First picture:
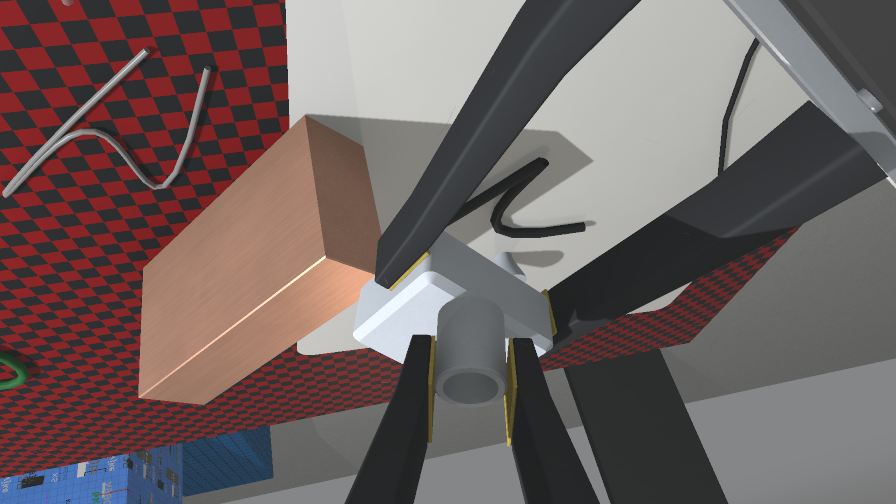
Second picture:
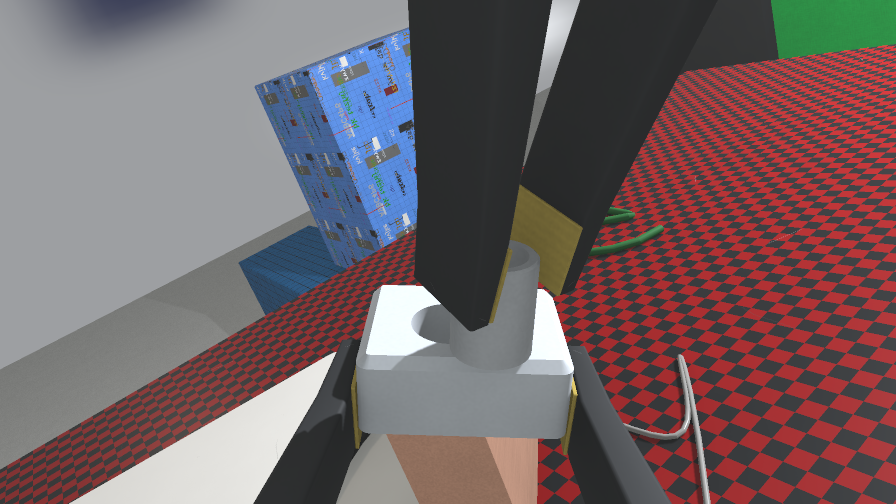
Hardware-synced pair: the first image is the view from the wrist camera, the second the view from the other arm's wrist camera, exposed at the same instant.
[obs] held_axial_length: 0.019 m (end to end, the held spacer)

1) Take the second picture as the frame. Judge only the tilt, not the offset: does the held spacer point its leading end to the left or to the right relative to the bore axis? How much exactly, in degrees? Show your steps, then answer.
Leading end at [490, 346]
10 mm back along its center line: [493, 299]
If it were straight, that would be at [493, 299]
The difference has a component of 0.0 px to the left
At about 5.59 px/mm, that's 0.0 / 5.59 = 0.0 mm
Its tail end leans asin(0.0 / 10) = 0° that way
Final answer: 0 deg

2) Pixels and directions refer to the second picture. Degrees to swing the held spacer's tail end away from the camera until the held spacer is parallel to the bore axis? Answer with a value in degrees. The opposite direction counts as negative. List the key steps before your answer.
If it were straight, the held spacer would be seen about 57° from end-on
It's seen about 57° from end-on
Its tail end leans 57 - 57 = 0°
Final answer: 0

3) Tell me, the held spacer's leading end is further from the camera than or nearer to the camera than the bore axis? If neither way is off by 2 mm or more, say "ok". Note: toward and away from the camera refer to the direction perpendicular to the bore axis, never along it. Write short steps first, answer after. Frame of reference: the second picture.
The second picture: leading end at [490, 346], bore at [450, 322]
The first picture: leading end at [470, 318], bore at [466, 348]
Let g be the gap along the axis, d the offset away from the second picture's camera, and s the offset to the right in the second picture
s ≈ 8.0 mm
In the second picture it looks -4.1 mm out along the axis: 0.86 g + 0.51 d - 0.02 s = -4.1
In the first picture it looks 1.0 mm across the axis (right is positive): -0.68 d - 0.73 s = 1.0
Solving: g = 1.4 mm, d = -10.1 mm
Final answer: nearer
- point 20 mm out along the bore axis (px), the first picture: [465, 420]
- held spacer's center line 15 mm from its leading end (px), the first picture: [470, 373]
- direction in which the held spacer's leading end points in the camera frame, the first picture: [0.04, -0.69, 0.72]
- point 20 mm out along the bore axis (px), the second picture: [452, 231]
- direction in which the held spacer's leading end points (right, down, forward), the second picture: [-0.02, 0.91, 0.41]
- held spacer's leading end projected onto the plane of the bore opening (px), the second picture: [490, 352]
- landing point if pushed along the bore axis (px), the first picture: [470, 314]

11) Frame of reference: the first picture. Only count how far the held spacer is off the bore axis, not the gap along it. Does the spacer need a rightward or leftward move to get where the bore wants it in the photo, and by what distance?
Leftward, 1.0 mm

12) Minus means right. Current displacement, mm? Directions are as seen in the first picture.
-1.0 mm
